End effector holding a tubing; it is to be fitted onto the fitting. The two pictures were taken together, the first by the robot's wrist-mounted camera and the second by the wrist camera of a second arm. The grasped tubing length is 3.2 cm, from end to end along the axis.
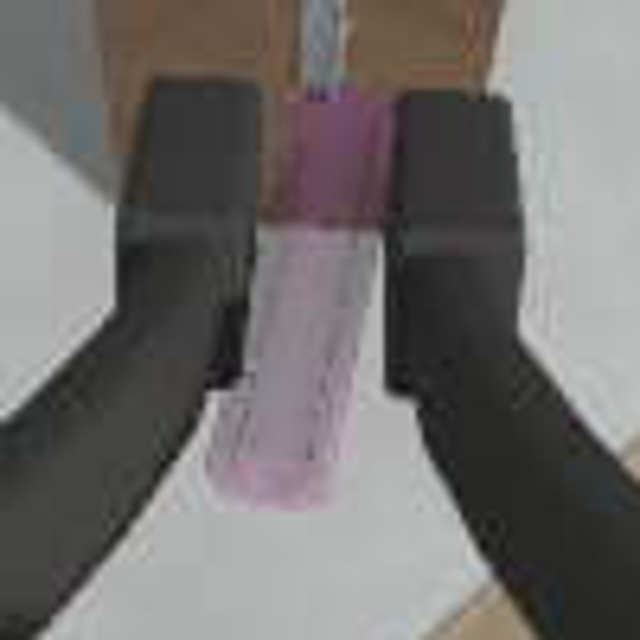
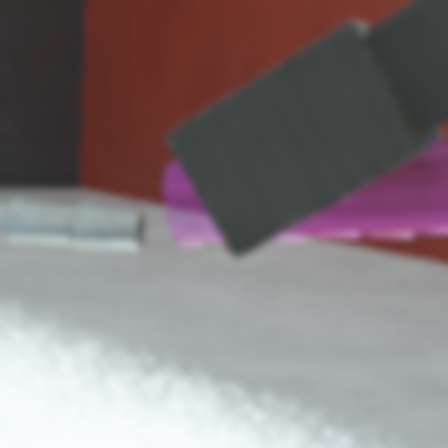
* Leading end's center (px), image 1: [347, 114]
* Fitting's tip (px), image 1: [314, 94]
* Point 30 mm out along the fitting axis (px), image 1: [293, 453]
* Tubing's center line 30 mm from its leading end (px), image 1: [271, 459]
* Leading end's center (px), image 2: [177, 201]
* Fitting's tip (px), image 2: [140, 229]
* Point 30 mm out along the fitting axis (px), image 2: [433, 247]
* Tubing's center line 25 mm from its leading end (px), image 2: [415, 188]
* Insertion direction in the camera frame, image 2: [-0.97, -0.10, 0.23]
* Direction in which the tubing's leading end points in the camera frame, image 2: [-0.92, -0.03, 0.39]
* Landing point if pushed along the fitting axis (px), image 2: [147, 199]
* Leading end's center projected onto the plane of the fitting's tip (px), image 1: [349, 78]
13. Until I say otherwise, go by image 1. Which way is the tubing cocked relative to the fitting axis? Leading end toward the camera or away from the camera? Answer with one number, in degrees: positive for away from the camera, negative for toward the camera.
6
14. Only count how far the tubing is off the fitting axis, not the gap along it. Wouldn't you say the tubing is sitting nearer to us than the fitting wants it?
Yes
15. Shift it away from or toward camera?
Away
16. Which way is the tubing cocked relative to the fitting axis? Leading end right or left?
Right
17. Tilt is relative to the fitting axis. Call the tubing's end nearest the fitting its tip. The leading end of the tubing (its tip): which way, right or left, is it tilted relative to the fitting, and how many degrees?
Right, 8°
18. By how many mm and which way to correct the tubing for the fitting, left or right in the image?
3 mm left
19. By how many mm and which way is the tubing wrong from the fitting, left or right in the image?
3 mm right
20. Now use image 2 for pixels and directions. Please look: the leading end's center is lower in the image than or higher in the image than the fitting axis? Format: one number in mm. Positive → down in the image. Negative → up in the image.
-3
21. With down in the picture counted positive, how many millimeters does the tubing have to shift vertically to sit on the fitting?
3 mm
